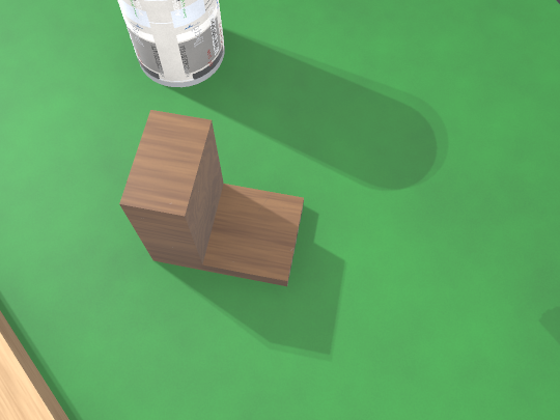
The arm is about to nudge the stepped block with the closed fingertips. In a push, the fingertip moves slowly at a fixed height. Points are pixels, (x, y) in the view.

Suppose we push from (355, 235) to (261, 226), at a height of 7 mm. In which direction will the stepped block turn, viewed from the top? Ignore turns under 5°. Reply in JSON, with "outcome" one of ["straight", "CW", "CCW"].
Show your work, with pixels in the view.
In the view, it goes mostly left.
The center of mass is at (193, 203). Projected to the push's height, it's at (199, 222).
The push's line passes through the center of mass.
Pushing left, through the center of mass, slides it with almost no turn.
Answer: {"outcome": "straight"}
